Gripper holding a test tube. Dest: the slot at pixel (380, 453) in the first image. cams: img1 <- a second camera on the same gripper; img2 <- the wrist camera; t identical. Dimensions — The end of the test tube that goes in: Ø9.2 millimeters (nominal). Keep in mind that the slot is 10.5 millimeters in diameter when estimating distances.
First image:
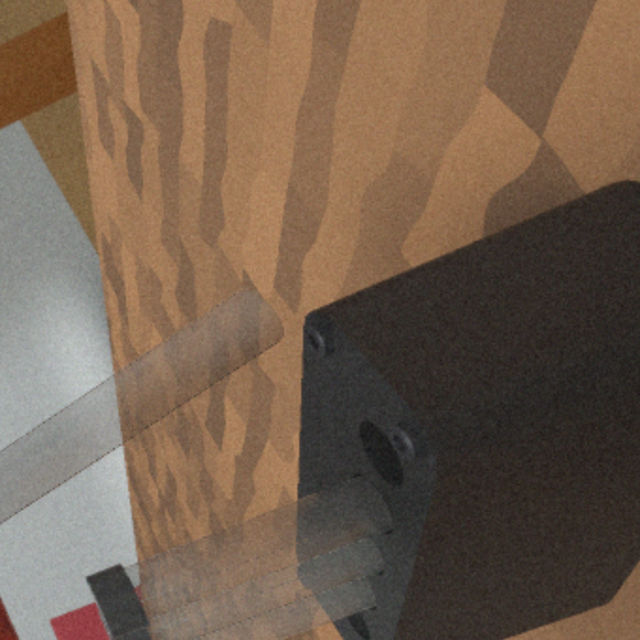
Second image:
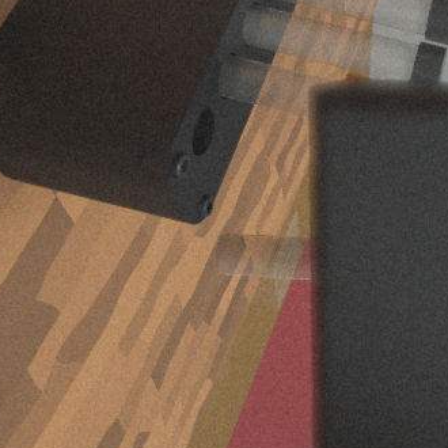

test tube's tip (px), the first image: [264, 312]
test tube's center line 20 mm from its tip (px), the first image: [141, 393]
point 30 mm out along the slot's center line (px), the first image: [179, 532]
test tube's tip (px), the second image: [223, 253]
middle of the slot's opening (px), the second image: [203, 132]
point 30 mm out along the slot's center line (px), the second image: [341, 166]
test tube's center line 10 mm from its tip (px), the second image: [267, 256]
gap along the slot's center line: 7.9 mm
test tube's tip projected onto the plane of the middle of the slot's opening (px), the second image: [189, 244]
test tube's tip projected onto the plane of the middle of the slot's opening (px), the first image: [320, 288]

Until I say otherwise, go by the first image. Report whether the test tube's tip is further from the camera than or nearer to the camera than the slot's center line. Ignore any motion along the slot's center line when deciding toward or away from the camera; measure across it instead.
nearer

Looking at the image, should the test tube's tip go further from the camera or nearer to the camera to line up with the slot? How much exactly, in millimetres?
7.9 mm further

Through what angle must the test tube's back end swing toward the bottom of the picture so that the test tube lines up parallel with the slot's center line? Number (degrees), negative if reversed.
-10.9

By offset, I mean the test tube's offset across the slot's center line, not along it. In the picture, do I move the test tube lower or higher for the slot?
Move it lower in the picture.

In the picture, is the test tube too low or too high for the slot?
It's too high in the picture.

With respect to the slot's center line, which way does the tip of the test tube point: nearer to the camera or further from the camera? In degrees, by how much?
3.2° nearer

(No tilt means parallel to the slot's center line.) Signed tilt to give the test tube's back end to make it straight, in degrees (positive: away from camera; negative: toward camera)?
-3.2°

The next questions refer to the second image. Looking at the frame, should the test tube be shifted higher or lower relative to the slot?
Higher

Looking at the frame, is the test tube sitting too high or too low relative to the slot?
Too low
